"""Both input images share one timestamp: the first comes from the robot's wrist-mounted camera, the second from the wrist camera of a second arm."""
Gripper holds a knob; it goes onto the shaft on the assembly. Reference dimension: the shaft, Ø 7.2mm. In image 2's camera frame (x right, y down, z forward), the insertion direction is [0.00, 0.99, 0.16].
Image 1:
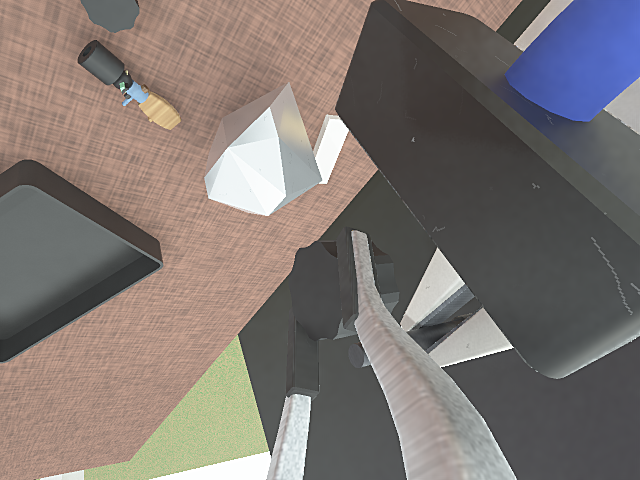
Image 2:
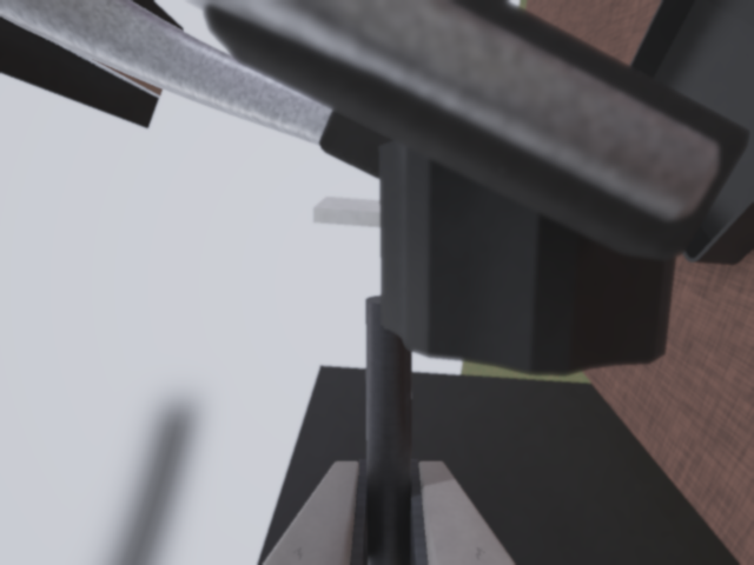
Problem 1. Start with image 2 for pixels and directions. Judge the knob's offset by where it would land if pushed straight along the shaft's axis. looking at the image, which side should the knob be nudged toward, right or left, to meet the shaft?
left
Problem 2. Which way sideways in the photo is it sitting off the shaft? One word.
right
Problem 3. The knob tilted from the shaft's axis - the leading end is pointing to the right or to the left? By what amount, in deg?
0°
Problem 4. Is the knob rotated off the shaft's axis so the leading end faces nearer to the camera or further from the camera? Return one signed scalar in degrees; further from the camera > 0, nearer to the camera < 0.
0
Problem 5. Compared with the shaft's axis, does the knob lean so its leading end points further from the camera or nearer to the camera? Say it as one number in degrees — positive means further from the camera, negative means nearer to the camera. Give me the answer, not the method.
0
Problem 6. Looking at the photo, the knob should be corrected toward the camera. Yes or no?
No
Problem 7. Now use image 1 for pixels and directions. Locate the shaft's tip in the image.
x=356, y=355
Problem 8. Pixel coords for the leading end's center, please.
x=365, y=285
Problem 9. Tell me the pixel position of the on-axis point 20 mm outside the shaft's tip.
x=299, y=370
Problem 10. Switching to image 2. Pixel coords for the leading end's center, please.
x=510, y=327
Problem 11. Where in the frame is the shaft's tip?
x=389, y=299
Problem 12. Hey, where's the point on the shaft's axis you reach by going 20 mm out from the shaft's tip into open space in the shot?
x=389, y=160
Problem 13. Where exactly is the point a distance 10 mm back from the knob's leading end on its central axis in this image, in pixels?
x=514, y=227
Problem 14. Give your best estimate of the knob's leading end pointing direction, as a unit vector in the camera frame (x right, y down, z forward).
[0.01, 0.99, 0.16]
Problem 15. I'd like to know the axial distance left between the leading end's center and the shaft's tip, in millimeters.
1 mm
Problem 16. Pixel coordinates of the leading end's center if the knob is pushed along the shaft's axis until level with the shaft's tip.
x=509, y=336
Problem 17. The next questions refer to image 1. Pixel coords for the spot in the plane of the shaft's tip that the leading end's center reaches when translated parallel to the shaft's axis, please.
x=368, y=284
